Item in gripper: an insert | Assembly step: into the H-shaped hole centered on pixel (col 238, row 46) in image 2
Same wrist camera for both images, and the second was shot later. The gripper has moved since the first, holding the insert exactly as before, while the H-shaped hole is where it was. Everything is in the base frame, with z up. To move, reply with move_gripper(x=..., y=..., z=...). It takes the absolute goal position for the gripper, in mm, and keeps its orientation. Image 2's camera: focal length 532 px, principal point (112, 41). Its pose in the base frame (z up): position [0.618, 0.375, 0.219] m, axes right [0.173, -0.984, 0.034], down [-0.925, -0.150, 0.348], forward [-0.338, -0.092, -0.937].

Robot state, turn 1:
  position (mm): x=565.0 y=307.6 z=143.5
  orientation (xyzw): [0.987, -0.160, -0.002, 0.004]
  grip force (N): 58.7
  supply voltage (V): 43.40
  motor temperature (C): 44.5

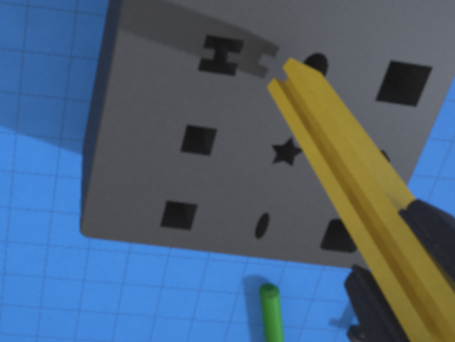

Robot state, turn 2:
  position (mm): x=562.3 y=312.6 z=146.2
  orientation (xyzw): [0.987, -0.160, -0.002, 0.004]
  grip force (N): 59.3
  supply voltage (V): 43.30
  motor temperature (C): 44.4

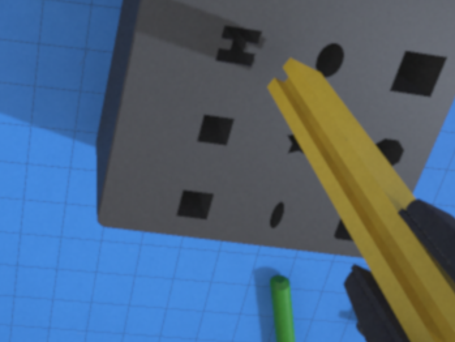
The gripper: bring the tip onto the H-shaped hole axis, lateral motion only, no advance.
move_gripper(x=565.7, y=325.9, z=146.2)
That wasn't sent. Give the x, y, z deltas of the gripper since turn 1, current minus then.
x=-2.7 y=5.0 z=2.7
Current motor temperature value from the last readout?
44.4 C
